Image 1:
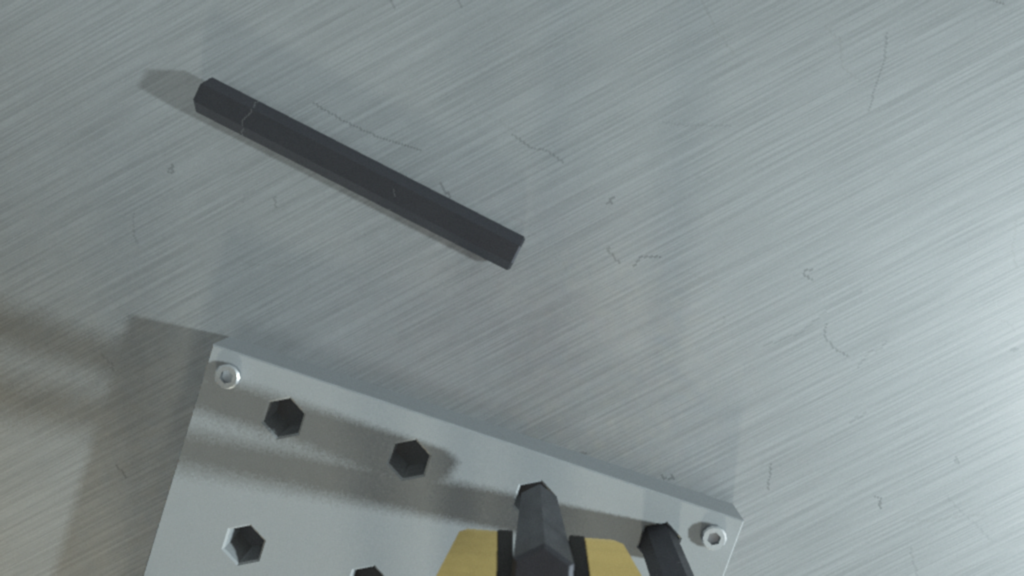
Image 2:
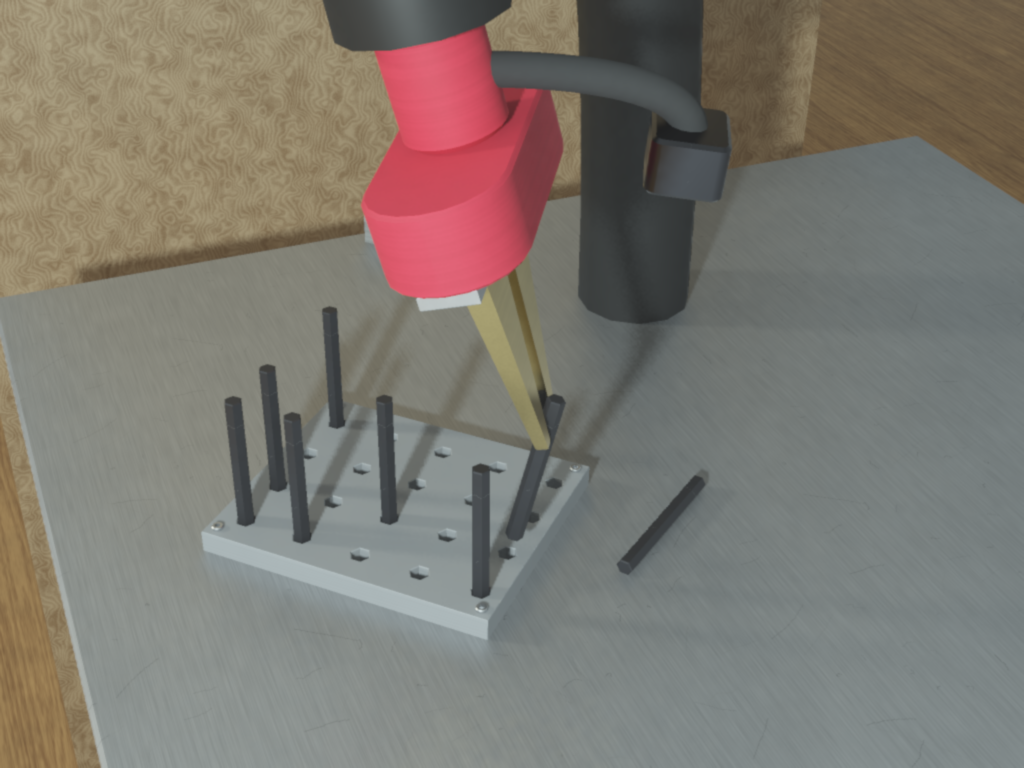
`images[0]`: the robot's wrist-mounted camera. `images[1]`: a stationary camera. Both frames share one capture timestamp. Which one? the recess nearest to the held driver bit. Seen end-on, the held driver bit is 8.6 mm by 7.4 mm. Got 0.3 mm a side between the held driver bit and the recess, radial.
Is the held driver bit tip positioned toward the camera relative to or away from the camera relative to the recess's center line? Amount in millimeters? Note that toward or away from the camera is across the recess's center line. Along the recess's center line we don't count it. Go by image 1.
toward, 3 mm
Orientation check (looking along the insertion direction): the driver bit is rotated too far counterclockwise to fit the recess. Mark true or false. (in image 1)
True
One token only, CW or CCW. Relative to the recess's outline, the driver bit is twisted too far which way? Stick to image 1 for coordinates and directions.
CCW
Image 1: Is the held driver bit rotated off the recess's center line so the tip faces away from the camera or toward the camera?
away
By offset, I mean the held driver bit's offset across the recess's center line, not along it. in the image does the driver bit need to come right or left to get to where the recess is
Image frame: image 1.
left
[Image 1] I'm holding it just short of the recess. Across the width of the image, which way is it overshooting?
To the right.
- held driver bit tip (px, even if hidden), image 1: [538, 504]
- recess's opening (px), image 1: [534, 501]
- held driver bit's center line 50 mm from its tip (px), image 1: [540, 542]
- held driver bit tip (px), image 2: [513, 535]
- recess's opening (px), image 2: [507, 552]
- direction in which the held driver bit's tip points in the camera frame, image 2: [-0.23, 0.80, 0.55]
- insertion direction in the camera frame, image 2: [-0.01, 0.83, 0.55]
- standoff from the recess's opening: 11 mm
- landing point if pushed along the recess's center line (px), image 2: [513, 554]
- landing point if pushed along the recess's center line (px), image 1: [537, 487]
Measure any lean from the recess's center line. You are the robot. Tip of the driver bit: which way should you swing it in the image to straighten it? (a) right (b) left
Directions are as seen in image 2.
a
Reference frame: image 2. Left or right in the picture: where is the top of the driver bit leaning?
Right
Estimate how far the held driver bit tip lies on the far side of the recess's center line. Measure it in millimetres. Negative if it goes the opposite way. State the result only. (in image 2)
-1
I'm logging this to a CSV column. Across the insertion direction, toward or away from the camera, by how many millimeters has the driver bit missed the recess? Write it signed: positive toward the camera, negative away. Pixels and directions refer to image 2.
1
